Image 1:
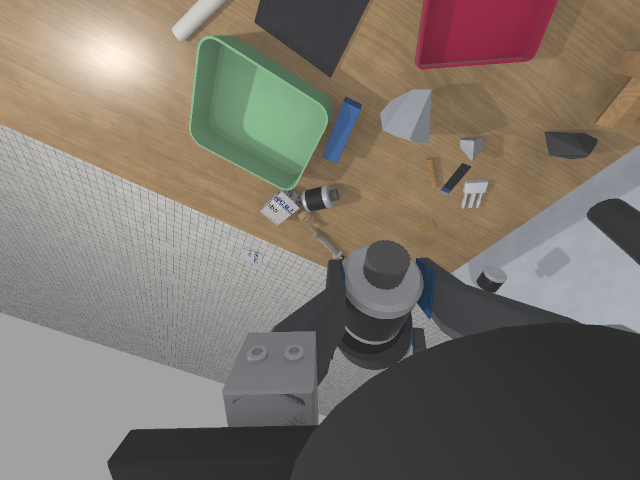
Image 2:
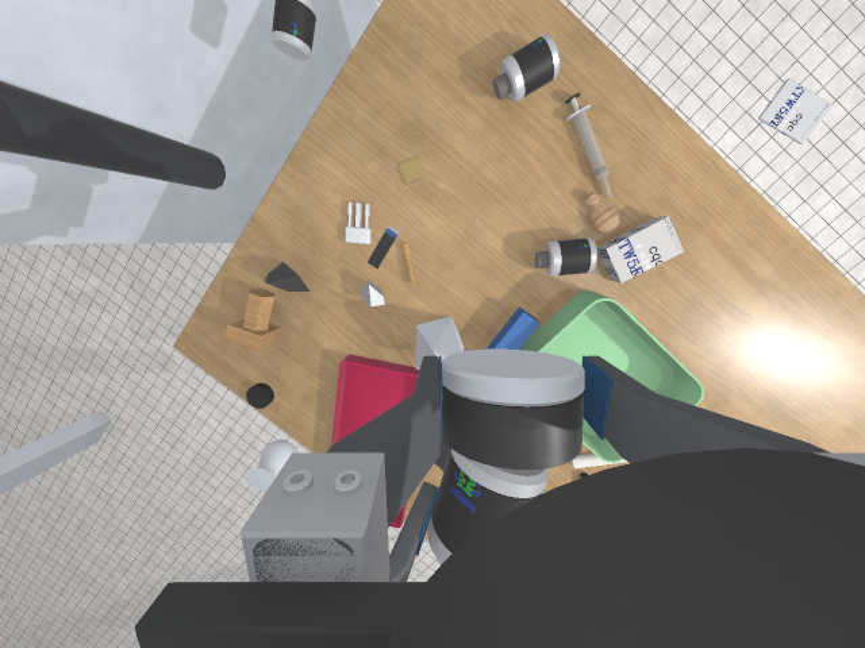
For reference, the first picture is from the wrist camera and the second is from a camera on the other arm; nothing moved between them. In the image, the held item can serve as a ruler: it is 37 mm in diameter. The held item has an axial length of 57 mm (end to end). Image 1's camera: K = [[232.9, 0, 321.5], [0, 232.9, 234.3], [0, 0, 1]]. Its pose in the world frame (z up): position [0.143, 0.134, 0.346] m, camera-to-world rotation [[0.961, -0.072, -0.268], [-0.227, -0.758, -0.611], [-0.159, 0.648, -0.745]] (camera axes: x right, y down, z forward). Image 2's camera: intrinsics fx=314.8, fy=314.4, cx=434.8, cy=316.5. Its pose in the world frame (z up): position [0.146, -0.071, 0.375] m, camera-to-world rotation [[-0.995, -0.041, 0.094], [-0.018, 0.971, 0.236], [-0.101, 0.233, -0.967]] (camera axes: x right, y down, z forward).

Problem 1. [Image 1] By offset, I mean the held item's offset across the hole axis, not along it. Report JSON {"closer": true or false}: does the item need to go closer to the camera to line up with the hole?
{"closer": false}
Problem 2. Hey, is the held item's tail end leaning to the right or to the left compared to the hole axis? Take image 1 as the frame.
Right
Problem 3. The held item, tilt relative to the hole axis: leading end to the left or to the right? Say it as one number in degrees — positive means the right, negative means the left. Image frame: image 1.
-15
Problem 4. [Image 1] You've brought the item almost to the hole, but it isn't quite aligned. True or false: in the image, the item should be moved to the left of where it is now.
True
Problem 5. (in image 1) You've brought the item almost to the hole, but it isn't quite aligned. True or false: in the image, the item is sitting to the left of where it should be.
False
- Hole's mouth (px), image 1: (367, 315)
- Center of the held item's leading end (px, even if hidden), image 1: (369, 313)
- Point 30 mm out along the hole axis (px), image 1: (359, 293)
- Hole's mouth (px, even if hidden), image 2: (507, 432)
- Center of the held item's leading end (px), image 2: (502, 446)
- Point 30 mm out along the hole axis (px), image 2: (506, 506)
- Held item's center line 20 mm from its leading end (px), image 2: (487, 492)
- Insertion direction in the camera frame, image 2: [0.00, -1.00, -0.08]
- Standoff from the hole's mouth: 5.4 mm
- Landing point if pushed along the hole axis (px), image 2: (502, 433)
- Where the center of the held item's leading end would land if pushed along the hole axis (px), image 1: (370, 316)
